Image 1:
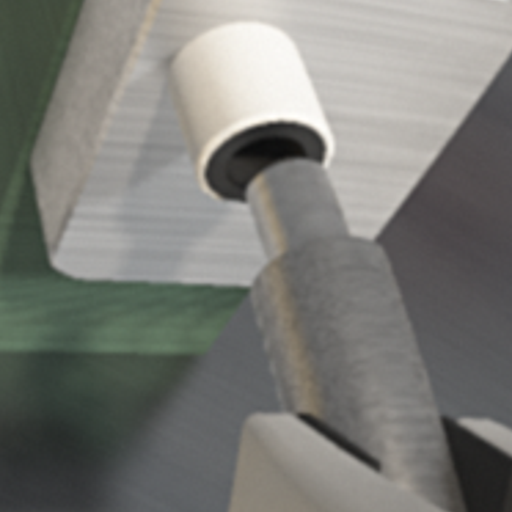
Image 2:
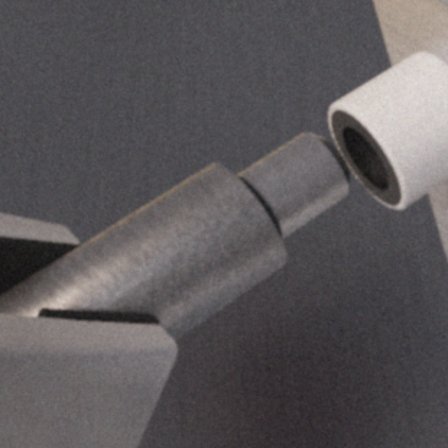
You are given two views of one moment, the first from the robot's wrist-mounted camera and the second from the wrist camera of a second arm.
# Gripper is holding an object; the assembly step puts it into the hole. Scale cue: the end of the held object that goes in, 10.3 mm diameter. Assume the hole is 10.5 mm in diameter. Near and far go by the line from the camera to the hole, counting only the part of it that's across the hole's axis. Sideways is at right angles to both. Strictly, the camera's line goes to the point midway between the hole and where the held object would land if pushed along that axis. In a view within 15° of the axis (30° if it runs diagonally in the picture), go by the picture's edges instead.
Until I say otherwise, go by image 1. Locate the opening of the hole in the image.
(265, 163)
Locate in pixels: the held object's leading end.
(284, 177)
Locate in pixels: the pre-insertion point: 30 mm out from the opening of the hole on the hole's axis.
(333, 383)
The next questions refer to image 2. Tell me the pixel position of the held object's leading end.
(333, 158)
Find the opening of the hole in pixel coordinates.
(365, 158)
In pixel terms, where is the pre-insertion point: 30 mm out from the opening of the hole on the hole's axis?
(179, 278)
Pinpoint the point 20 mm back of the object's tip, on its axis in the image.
(209, 240)
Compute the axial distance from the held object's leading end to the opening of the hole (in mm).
4.5 mm
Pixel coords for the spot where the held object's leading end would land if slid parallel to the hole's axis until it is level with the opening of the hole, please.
(359, 141)
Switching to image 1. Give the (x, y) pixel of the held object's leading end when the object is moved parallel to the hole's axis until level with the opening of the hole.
(273, 147)
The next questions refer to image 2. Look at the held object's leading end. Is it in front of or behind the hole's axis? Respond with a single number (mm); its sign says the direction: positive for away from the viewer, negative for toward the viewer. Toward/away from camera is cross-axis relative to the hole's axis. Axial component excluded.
-1.8
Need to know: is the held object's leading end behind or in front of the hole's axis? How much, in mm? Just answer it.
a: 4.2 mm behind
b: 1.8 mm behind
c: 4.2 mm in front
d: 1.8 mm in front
d
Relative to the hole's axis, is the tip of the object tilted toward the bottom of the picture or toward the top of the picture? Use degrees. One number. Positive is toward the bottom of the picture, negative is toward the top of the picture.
-1
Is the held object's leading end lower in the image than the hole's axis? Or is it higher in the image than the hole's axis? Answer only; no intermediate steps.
Higher
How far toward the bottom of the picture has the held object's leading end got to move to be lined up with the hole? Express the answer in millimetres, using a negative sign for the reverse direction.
+2.4
